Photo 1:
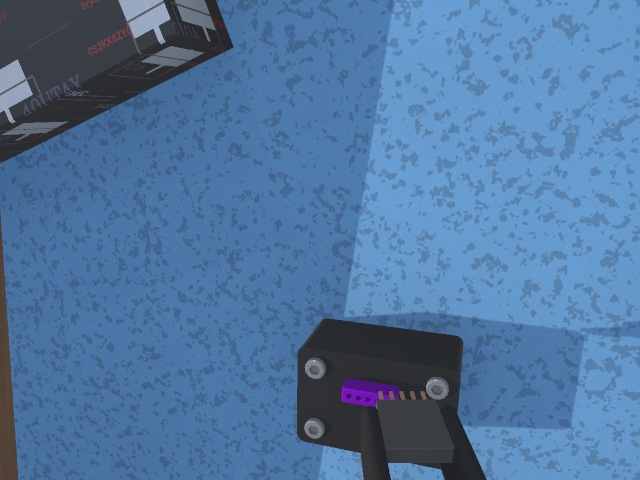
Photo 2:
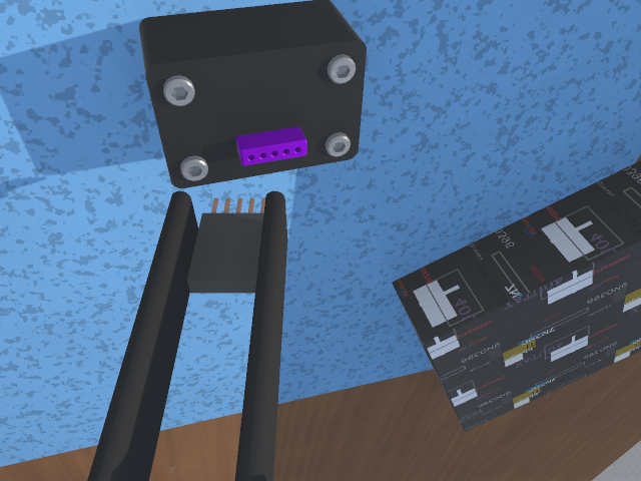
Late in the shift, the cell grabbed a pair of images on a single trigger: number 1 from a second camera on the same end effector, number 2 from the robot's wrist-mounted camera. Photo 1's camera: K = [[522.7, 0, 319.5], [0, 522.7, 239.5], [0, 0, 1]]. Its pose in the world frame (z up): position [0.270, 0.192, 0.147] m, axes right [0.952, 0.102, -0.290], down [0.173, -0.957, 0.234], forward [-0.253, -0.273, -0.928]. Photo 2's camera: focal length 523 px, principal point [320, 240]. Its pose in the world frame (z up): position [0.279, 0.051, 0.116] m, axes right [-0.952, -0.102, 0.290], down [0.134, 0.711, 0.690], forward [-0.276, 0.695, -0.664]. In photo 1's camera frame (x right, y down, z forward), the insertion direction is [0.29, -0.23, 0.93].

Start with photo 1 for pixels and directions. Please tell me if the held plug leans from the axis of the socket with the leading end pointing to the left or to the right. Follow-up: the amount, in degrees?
left, 16°
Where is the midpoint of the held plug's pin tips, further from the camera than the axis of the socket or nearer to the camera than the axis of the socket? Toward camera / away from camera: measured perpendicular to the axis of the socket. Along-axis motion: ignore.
nearer
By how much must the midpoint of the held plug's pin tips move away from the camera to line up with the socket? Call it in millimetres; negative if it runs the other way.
8.5
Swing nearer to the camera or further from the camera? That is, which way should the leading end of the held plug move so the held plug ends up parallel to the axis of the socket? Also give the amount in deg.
nearer, 5°
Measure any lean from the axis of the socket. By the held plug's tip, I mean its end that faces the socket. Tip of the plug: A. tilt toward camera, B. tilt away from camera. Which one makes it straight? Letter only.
A
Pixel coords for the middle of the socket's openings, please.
[368, 399]
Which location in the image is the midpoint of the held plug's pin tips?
[401, 392]
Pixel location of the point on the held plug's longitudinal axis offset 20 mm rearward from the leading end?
[416, 443]
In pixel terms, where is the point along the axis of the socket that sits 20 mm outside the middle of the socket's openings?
[349, 446]
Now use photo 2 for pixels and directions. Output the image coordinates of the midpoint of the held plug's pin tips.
[240, 199]
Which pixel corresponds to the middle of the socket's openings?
[274, 154]
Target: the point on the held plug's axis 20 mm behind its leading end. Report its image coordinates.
[229, 271]
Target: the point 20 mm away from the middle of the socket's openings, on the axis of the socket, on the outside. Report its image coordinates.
[299, 215]
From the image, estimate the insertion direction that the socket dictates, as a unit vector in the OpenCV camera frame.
[-0.29, -0.69, 0.66]
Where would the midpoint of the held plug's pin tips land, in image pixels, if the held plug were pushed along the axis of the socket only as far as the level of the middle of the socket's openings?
[236, 185]
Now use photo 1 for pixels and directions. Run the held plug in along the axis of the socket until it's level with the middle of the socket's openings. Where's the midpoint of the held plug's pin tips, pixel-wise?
[404, 382]
